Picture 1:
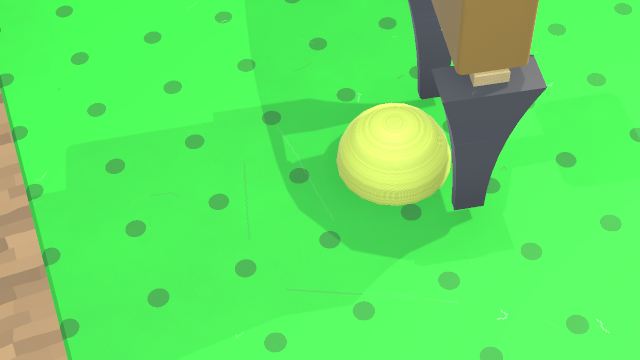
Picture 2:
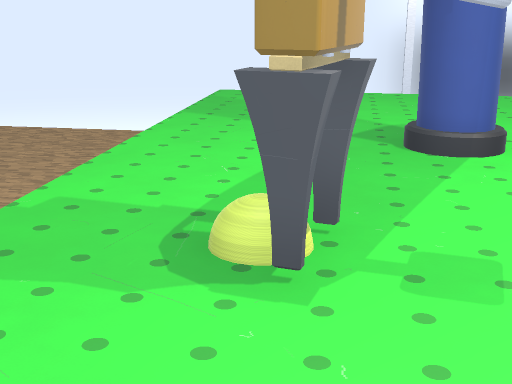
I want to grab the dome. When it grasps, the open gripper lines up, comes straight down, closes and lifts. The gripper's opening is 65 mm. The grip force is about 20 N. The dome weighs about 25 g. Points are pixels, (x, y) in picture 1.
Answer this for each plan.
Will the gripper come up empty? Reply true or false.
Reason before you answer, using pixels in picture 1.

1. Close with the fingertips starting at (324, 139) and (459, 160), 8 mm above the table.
Way in: clear.
The fingers overlap it by 19 mm from their tips.
Width at the pads: 51 mm
Once gripped, the pads press on it about 20° from head-on.
Weight: about 25 g
Center of mass: (394, 146), 0 mm horizontally from the middle of where it's gripped
The pads can hold that.
Answer: false
